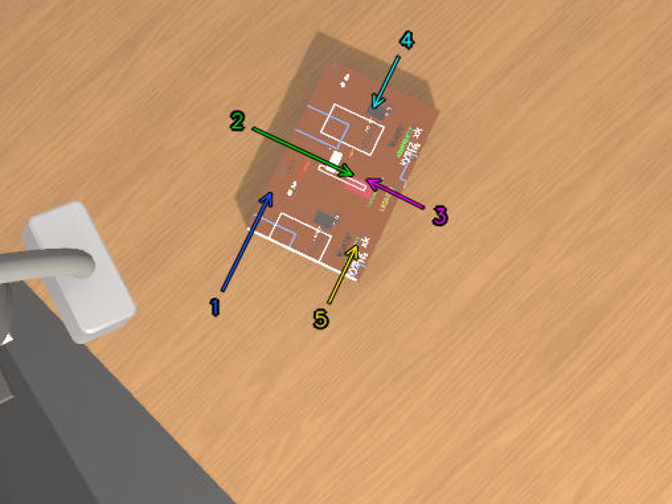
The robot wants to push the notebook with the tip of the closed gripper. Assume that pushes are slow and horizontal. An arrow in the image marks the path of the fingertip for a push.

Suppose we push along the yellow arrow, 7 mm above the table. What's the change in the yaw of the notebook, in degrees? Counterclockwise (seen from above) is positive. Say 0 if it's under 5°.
8
